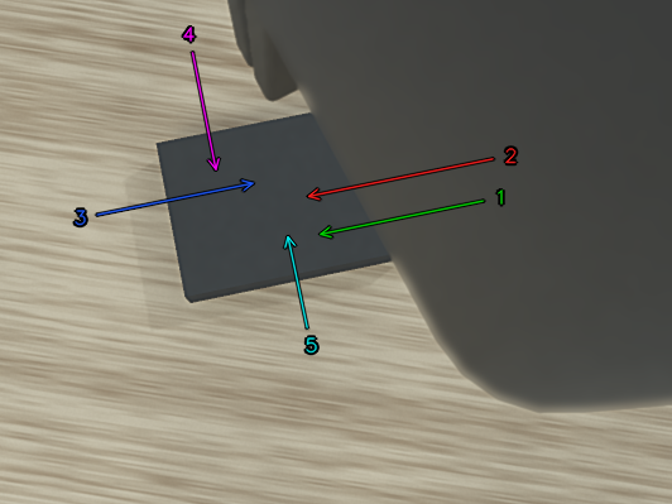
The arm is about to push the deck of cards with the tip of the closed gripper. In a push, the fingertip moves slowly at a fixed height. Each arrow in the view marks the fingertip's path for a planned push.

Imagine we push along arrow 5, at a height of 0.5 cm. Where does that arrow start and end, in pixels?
From (307, 327) to (288, 236)

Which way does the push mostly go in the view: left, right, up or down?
up

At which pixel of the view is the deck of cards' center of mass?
(281, 201)

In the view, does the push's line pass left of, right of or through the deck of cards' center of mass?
Through it

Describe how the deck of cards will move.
It slides along with almost no turn.
